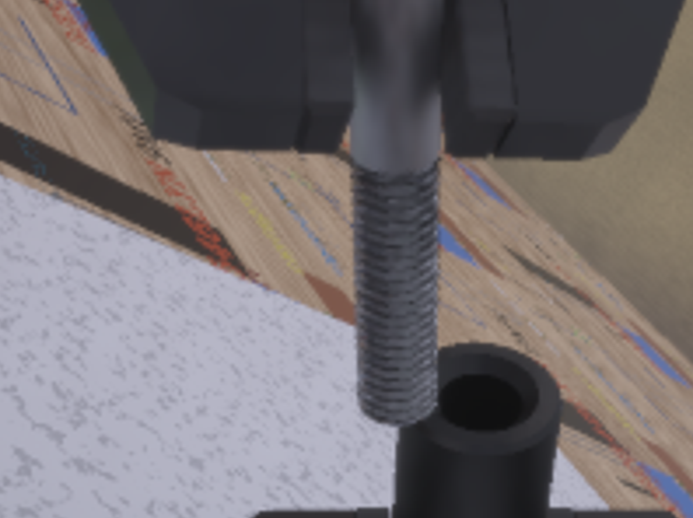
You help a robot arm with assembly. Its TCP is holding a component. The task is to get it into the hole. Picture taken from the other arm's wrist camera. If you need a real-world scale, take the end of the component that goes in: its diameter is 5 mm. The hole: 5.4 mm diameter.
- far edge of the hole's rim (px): (482, 362)
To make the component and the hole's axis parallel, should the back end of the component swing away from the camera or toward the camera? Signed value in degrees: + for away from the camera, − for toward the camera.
1
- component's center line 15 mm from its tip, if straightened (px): (408, 194)
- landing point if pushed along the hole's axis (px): (396, 412)
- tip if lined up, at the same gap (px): (482, 378)
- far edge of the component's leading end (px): (400, 372)
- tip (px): (397, 399)
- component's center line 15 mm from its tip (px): (395, 196)
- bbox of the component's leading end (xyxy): [357, 372, 436, 428]
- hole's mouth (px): (481, 391)
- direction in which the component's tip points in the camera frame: [-0.02, 0.85, 0.52]
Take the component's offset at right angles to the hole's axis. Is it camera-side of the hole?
Yes.
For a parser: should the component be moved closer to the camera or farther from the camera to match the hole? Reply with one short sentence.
It should be moved farther from the camera.
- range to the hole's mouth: 8.4 cm
